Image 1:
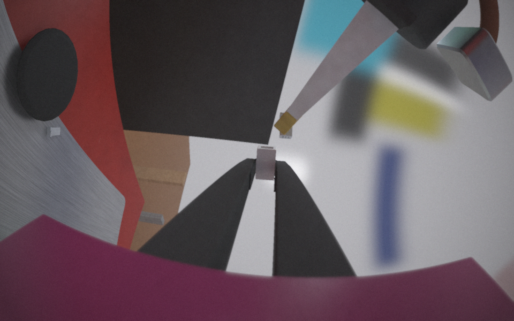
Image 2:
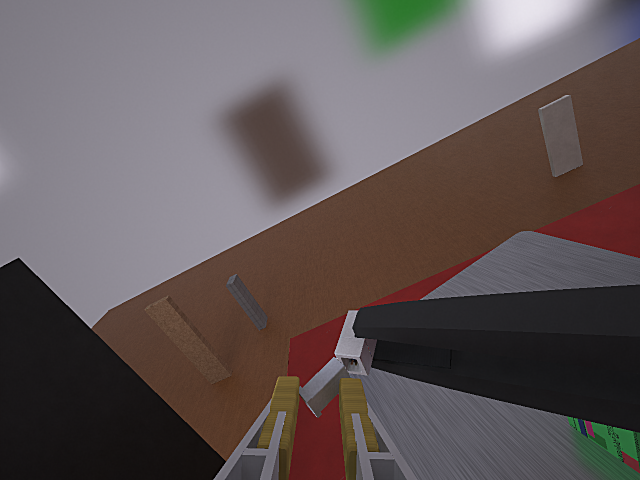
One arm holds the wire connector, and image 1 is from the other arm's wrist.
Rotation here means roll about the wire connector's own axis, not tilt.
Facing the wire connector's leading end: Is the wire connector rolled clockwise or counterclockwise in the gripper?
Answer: Clockwise

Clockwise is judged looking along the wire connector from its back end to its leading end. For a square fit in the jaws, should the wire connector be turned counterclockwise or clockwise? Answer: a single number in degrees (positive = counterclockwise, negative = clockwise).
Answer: -32

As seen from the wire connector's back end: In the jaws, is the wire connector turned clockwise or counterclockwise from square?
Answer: Counterclockwise

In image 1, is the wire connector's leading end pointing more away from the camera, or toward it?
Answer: Toward
